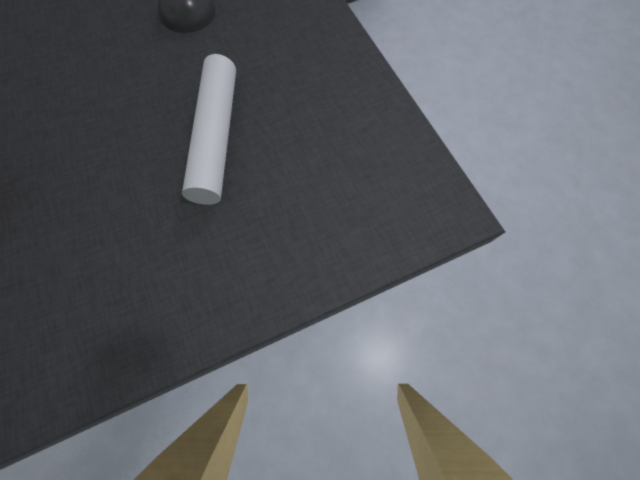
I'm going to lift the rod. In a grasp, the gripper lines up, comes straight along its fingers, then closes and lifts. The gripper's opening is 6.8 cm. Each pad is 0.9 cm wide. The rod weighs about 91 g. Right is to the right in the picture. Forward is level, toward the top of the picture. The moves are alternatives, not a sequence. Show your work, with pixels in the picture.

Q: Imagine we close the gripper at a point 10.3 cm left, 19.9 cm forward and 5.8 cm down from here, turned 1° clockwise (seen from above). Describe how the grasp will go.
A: Open fingertips: (157, 121) and (238, 121)
Their height above the table: 3.6 cm
Way in: clear.
Between the pads: nothing. They close 0.4 cm short of it.
Answer: The fingers miss it, and close on air.

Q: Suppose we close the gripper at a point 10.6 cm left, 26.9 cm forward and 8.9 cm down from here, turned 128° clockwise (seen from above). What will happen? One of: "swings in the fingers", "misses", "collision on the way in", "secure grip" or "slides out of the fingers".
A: Open fingertips: (190, 106) and (238, 64)
Their height above the table: 0.5 cm
Way in: clear.
The fingers overlap it by 2.4 cm from their tips.
They meet a corner or a slope.
That's too steep for friction to hold.
Answer: slides out of the fingers

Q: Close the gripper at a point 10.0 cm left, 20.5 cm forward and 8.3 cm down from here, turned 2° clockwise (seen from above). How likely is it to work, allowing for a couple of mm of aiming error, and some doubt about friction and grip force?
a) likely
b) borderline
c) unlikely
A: Open fingertips: (175, 133) and (249, 135)
Their height above the table: 1.1 cm
Way in: clear.
The fingers overlap it by 2.5 cm from their tips.
Width at the pads: 3.0 cm
Once gripped, the pads press on it head-on.
Weight: about 91 g
Center of mass: (211, 126)
The pads can hold that.
Answer: a

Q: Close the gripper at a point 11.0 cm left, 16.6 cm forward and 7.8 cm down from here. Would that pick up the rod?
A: Open fingertips: (153, 169) and (232, 168)
Their height above the table: 1.6 cm
Way in: clear.
The fingers overlap it by 2.0 cm from their tips.
Width at the pads: 3.0 cm
Once gripped, the pads press on it about 5° from head-on.
Weight: about 91 g
Center of mass: (211, 126)
The pads can hold that.
Answer: Yes

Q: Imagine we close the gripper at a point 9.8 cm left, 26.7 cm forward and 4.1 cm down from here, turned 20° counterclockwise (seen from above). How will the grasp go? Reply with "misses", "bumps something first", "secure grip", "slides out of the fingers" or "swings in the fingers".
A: Open fingertips: (167, 53) and (245, 32)
Their height above the table: 5.3 cm
Way in: clear.
Between the pads: nothing. They close 2.4 cm short of it.
Answer: misses

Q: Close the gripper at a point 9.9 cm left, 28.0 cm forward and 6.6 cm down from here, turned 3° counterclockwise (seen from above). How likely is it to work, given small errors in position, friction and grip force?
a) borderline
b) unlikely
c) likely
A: Open fingertips: (180, 58) and (252, 55)
Their height above the table: 2.8 cm
Way in: clear.
The fingers overlap it by 0.5 cm from their tips.
They meet a corner or a slope.
That's too steep for friction to hold.
Answer: b
